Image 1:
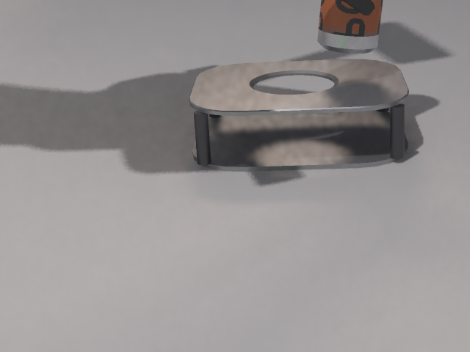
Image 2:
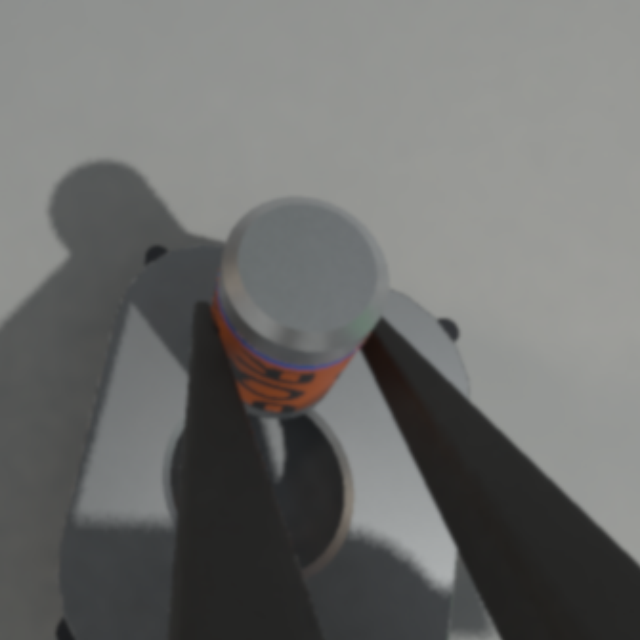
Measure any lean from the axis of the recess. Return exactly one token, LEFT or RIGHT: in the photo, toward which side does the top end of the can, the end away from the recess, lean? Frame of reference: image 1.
RIGHT
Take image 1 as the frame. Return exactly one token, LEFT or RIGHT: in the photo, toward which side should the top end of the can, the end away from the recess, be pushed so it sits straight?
LEFT
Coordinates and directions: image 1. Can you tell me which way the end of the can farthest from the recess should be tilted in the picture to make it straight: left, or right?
Left
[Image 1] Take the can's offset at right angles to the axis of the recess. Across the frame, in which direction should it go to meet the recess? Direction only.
left
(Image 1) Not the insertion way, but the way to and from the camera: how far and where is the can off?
3.5 mm too far from the camera
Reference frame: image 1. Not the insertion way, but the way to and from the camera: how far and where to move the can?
3.5 mm closer to the camera
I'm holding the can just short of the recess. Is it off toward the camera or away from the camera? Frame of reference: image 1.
It's off away from the camera.
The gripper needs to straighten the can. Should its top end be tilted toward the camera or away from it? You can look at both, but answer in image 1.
toward
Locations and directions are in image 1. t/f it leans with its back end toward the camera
false
